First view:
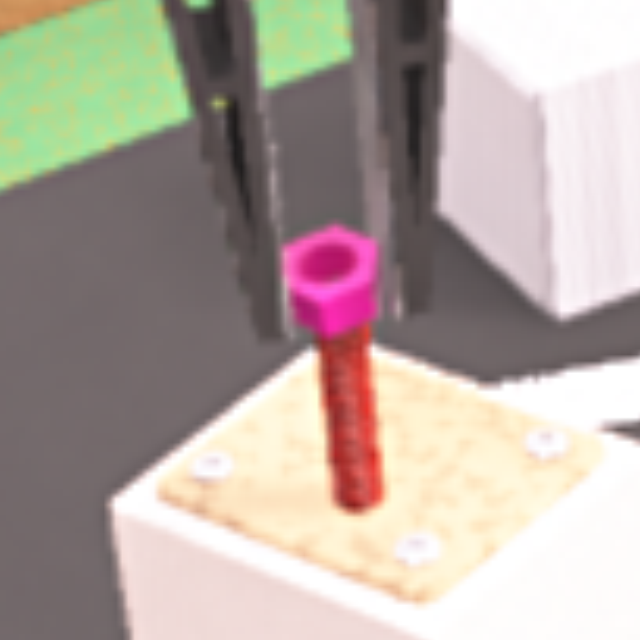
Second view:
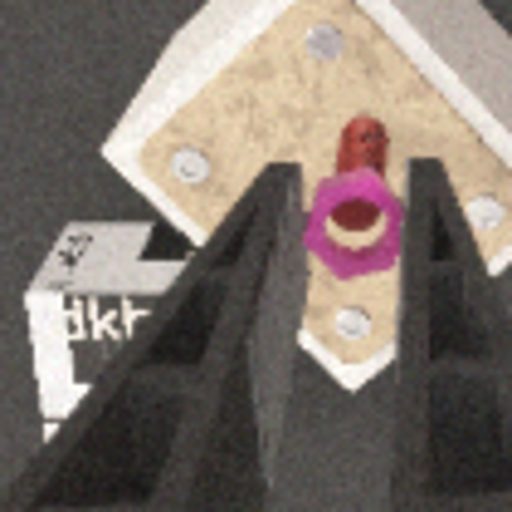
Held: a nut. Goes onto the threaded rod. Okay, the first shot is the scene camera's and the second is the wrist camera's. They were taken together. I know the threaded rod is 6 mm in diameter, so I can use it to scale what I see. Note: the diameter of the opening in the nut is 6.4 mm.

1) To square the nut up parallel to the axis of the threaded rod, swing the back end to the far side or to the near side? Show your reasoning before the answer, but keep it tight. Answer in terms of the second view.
Leading end at (355, 217)
10 mm back along its center line: (358, 241)
If it were straight, that would be at (350, 256)
The difference has a component of 14.8 px to the near side
At about 9.54 px/mm, that's 14.8 / 9.54 = 1.6 mm
Its back end leans asin(1.6 / 10) = 9° that way, so its leading end points to the far side
Final answer: Far side
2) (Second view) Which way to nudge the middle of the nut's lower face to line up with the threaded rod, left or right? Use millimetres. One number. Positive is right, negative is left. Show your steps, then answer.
Leading end at (355, 217), threaded rod at (354, 207)
Gap along the axis ≈ 2.7 mm
Pushed straight on, it lands at (356, 207)
Its miss has a component of 2.0 px right
Scale that way ≈ 9.52 px/mm
Offset = 2.0 / 9.52 = 0.2 mm
Final answer: -0.2
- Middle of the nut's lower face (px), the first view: (335, 301)
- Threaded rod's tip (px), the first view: (340, 323)
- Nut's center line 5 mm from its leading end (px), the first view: (328, 264)
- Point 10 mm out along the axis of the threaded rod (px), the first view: (331, 239)
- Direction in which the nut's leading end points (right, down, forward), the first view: [0.18, 0.65, 0.74]
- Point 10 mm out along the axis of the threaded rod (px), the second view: (349, 245)
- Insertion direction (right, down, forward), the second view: [-0.01, -0.43, 0.90]
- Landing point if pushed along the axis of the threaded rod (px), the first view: (338, 323)
